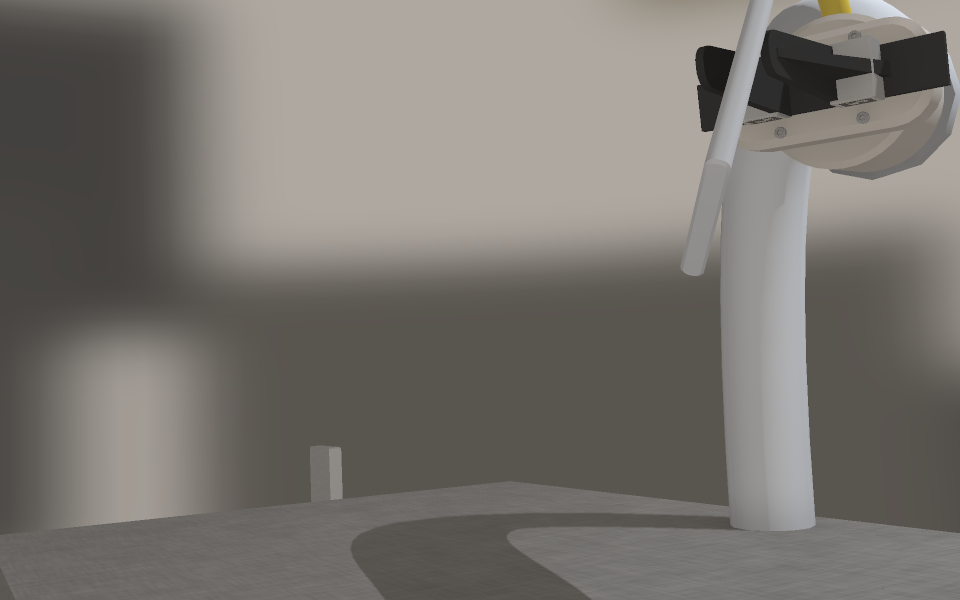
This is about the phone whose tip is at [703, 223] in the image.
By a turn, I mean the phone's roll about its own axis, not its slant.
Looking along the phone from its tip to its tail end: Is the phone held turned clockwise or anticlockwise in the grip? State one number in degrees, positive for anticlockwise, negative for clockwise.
-29
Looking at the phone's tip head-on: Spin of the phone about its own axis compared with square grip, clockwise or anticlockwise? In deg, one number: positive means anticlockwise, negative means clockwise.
-29
